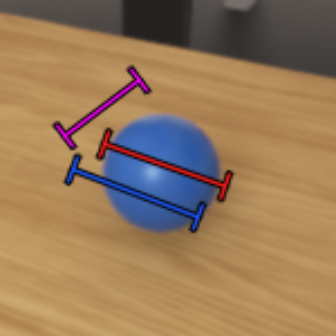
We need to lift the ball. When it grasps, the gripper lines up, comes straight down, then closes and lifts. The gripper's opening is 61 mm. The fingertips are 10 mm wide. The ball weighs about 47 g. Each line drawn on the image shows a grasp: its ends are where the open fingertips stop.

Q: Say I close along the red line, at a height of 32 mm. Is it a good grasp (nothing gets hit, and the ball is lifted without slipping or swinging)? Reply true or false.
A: true
